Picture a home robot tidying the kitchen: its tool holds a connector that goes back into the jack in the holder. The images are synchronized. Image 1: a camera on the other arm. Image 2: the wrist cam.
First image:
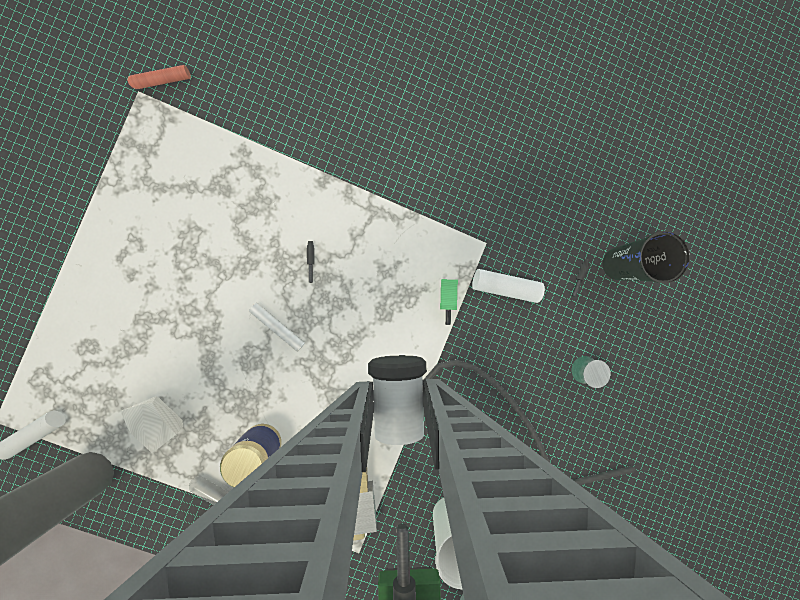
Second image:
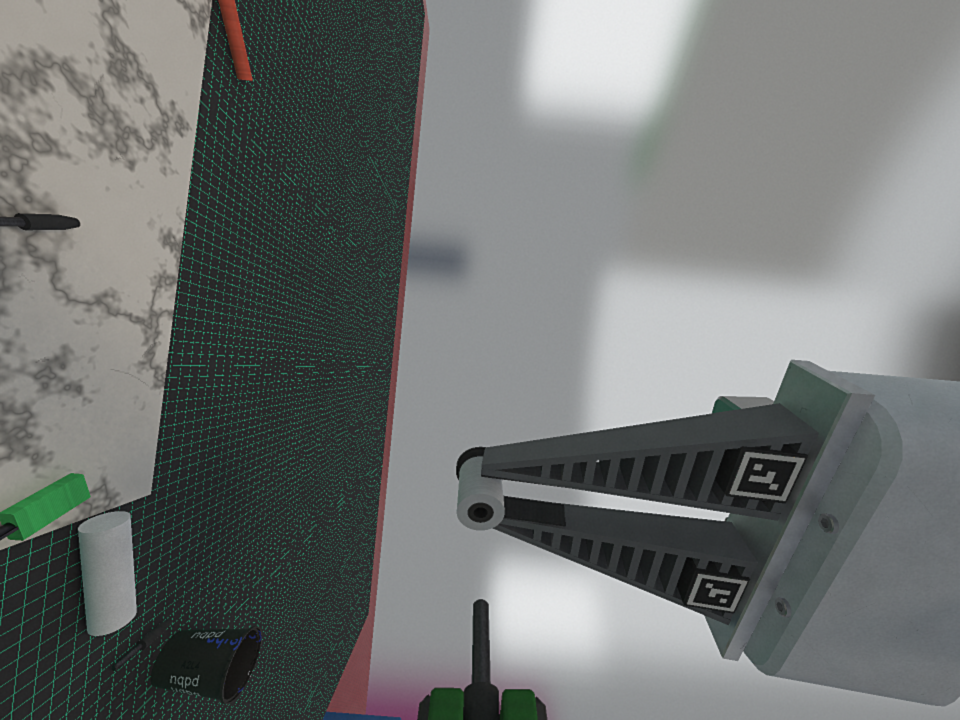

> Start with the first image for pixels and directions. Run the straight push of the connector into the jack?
Yes. It's lined up and straight, so slide it straight in.

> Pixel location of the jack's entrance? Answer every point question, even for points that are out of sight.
(399, 434)

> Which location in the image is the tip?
(402, 526)

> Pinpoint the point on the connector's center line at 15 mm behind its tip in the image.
(403, 573)

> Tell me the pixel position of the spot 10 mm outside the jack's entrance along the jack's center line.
(400, 465)

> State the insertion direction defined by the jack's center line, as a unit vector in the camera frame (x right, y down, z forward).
[-0.03, -1.00, 0.01]

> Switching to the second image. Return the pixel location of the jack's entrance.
(480, 512)

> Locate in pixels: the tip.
(480, 602)

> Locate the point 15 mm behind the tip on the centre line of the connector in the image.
(481, 674)

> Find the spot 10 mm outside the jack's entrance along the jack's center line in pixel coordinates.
(480, 538)

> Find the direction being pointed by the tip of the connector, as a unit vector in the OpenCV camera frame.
[0.00, -0.38, 0.93]

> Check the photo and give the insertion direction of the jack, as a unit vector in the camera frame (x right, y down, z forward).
[0.00, -0.38, 0.93]

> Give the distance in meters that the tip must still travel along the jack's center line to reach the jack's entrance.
0.0291 m

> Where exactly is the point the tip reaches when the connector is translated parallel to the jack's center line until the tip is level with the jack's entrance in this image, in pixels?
(480, 512)

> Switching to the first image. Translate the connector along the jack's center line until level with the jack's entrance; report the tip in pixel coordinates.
(399, 434)
